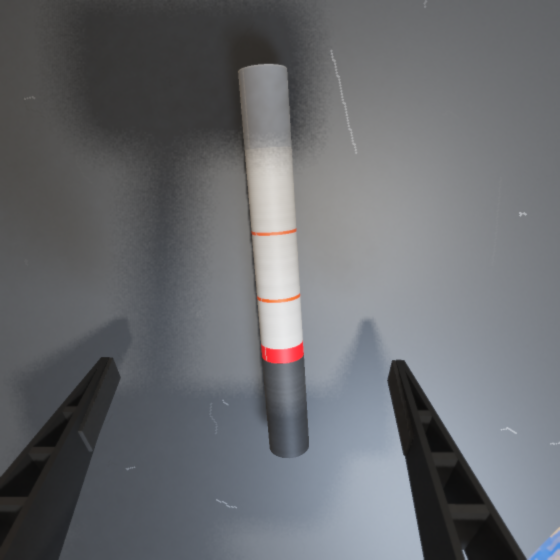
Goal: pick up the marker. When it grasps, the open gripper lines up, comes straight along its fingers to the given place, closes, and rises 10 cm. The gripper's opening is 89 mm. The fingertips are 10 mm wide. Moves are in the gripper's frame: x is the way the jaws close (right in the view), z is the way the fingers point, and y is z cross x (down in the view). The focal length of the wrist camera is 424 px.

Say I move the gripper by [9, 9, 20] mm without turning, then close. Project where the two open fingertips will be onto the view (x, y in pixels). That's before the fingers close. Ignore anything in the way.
[163, 342] and [400, 344]

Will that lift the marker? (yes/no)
yes

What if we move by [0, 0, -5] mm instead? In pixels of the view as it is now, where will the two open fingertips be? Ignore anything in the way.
[112, 378] and [391, 381]

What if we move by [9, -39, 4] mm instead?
[120, 263] and [443, 265]

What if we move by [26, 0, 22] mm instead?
[206, 320] and [449, 321]
